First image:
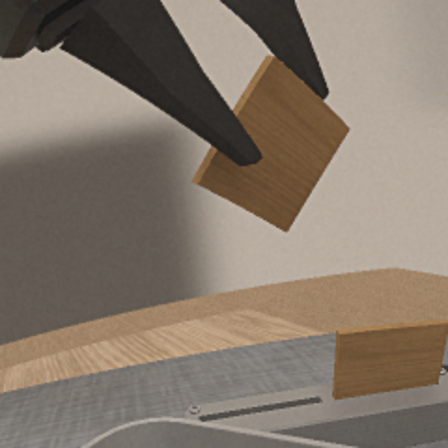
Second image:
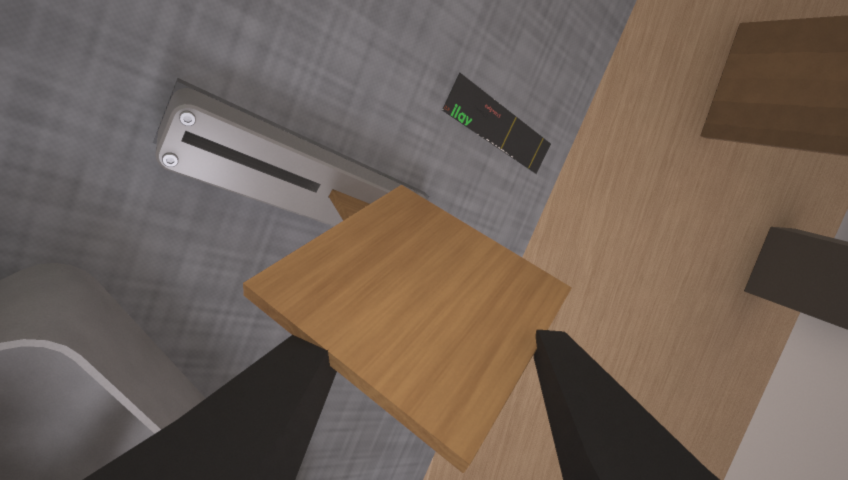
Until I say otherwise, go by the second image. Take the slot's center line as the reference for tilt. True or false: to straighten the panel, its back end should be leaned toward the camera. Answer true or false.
true

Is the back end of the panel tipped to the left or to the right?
right

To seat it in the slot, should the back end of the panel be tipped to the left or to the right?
left

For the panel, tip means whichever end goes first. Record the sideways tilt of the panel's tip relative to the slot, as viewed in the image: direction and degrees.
Left, 26°

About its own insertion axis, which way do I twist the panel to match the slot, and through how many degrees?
Clockwise, through 29 degrees.

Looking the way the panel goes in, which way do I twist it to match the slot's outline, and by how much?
Clockwise, 29°

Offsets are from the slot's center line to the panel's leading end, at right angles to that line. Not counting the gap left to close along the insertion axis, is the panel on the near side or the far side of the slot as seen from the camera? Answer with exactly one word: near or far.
near

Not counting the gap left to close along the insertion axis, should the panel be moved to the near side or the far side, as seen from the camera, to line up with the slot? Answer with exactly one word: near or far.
far

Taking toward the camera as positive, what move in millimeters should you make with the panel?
-13 mm

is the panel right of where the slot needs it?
yes

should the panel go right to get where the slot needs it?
no
